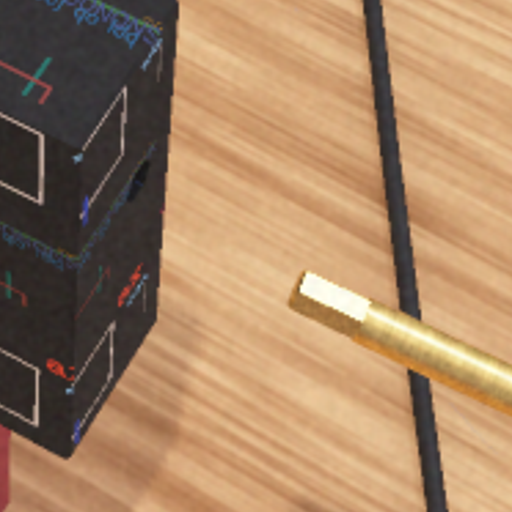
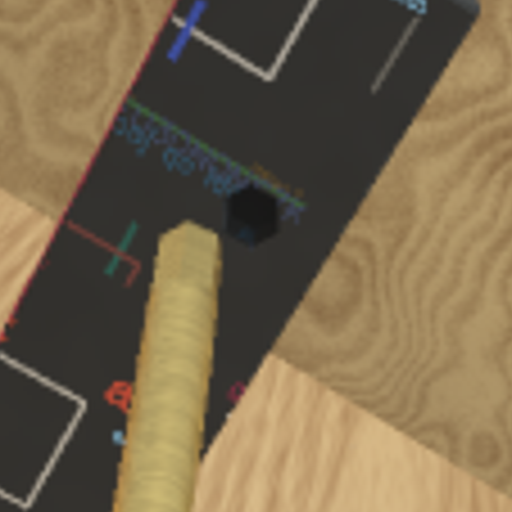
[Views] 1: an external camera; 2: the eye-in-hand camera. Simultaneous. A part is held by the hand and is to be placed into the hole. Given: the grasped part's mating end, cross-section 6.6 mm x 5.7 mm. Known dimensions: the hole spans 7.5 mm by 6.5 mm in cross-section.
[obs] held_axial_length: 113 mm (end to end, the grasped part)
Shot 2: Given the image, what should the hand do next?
Tilt the part's tail end 7° left and 15° towards the camera, pivoting on its tip. Twist it 3° clockwise, as seen from its tail end. Move the part 5 mm right and 3 mm away from the camera. Then slide it straight in.
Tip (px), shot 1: [295, 288]
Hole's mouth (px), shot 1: [138, 181]
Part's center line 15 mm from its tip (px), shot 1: [393, 334]
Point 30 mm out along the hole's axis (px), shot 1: [325, 274]
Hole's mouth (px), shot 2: [250, 216]
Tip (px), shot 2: [191, 248]
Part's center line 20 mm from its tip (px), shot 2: [173, 370]
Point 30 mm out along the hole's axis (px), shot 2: [225, 296]
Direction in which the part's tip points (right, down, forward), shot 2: [0.05, -0.74, 0.67]
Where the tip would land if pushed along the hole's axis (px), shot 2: [218, 179]
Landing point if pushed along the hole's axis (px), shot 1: [121, 201]
